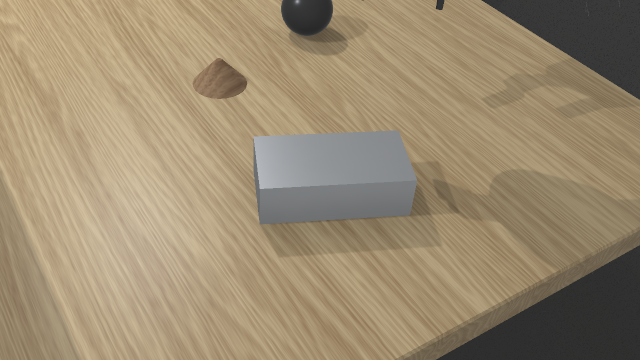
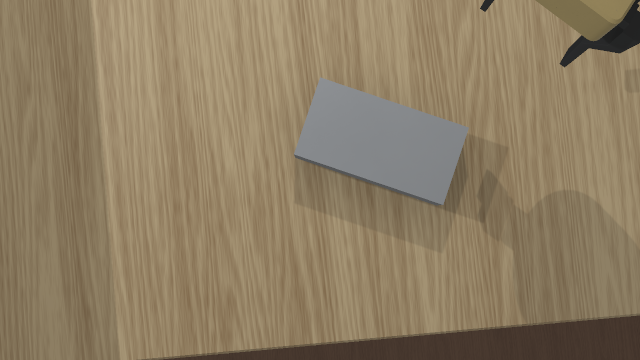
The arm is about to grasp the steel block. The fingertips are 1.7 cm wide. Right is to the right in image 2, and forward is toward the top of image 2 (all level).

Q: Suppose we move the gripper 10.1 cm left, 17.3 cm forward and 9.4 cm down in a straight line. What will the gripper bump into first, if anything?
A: Nothing
